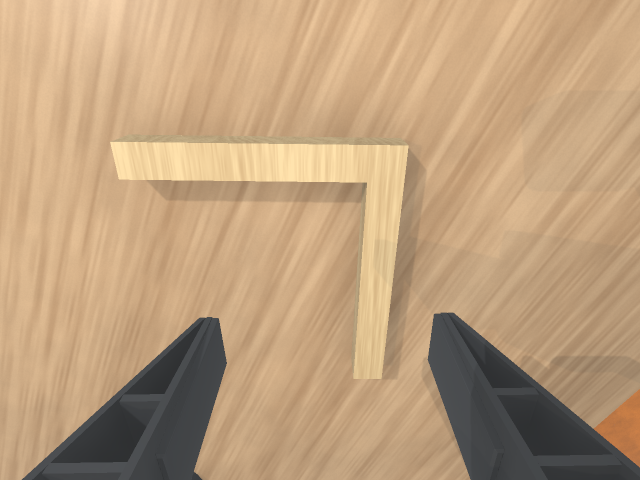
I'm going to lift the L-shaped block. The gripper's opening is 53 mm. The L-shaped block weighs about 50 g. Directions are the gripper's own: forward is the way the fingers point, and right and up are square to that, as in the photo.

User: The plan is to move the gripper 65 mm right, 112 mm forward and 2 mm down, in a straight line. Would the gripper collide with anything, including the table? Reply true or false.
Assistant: true

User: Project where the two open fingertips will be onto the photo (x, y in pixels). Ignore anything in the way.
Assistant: [395, 196] and [495, 193]

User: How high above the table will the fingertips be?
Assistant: 2 mm

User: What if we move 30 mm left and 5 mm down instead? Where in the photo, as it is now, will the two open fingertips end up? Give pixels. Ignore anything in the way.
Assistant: [113, 358] and [314, 355]

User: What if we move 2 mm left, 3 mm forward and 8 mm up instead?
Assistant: [216, 306] and [424, 302]
